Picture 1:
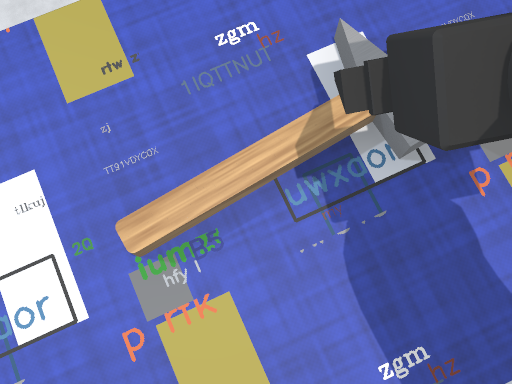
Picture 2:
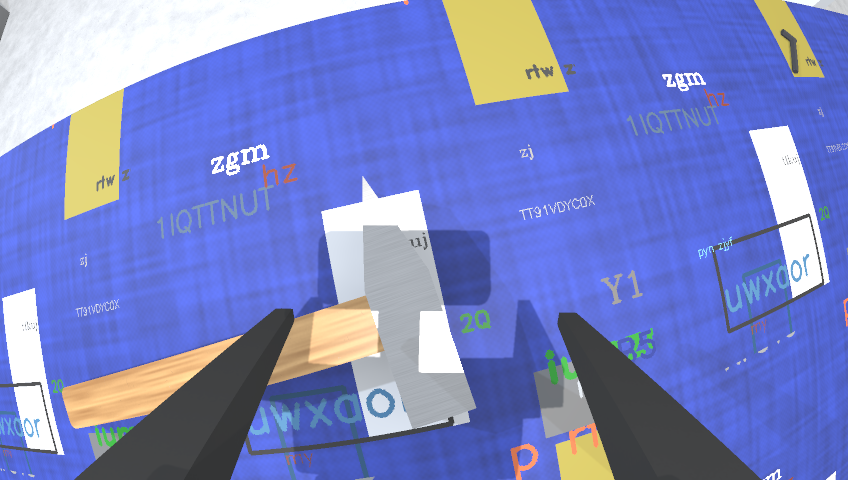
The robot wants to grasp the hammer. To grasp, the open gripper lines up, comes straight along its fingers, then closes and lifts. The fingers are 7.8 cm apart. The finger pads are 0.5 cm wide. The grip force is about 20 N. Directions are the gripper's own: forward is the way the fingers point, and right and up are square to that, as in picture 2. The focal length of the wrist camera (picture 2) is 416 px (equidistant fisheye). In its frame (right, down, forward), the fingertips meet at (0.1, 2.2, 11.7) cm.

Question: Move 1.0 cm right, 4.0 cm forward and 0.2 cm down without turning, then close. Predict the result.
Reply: It's held firmly, and lifts cleanly.
